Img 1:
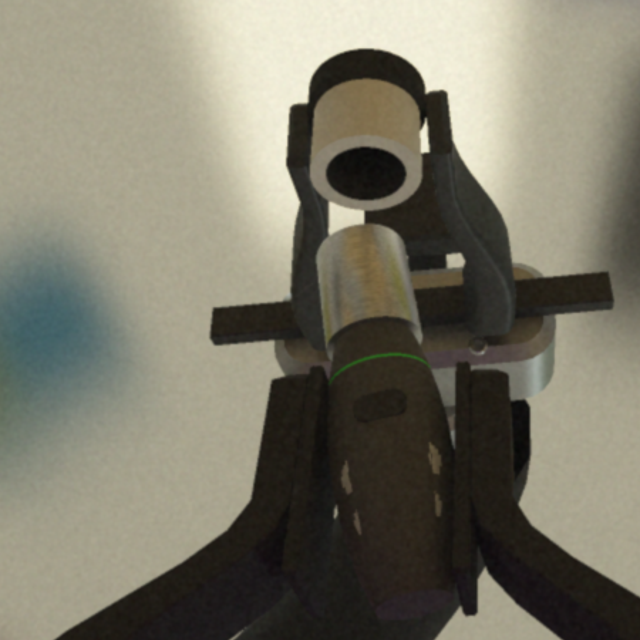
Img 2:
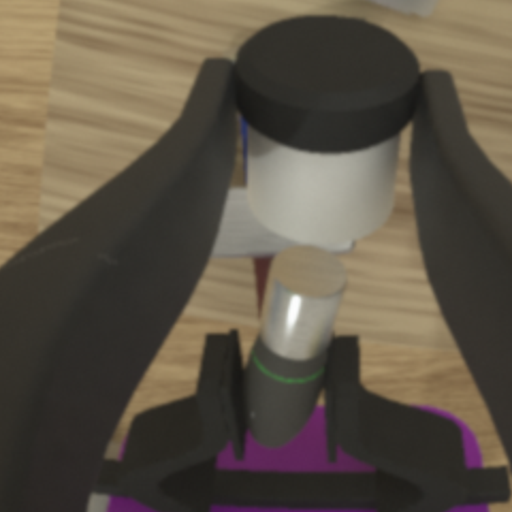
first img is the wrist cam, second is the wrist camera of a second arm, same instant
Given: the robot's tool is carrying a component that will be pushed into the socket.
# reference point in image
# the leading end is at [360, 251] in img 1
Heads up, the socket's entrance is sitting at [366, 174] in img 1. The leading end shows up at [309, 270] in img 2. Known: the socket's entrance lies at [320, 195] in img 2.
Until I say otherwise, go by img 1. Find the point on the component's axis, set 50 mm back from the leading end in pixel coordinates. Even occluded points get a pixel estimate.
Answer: [410, 579]
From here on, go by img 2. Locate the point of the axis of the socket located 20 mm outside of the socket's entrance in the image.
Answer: [316, 290]
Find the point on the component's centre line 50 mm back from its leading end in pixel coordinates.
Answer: [272, 424]
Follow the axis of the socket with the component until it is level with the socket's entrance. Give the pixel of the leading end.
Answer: [315, 147]
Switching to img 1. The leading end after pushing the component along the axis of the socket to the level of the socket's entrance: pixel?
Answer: [363, 128]
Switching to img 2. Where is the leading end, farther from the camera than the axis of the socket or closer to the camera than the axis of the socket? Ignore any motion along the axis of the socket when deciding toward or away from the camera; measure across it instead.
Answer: farther
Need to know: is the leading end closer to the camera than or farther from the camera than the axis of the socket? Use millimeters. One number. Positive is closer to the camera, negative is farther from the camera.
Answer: -12
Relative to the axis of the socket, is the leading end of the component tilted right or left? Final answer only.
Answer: right
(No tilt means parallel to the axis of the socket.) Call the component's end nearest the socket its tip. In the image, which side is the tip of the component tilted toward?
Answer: Right
